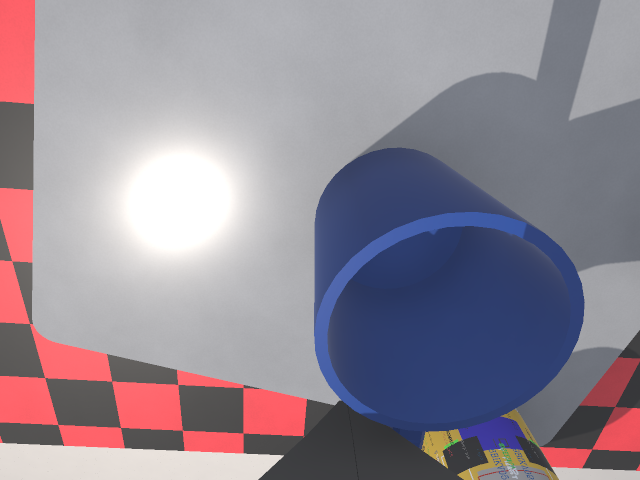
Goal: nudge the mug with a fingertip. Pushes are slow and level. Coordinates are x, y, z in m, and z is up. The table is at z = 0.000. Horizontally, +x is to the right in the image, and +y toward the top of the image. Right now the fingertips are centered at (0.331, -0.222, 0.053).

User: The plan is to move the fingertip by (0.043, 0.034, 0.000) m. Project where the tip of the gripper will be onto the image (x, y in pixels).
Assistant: (468, 336)

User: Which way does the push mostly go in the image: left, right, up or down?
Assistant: right

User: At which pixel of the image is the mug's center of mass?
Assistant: (405, 273)

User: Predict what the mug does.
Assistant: It slides, and turns counterclockwise by about 45° (seen from above).
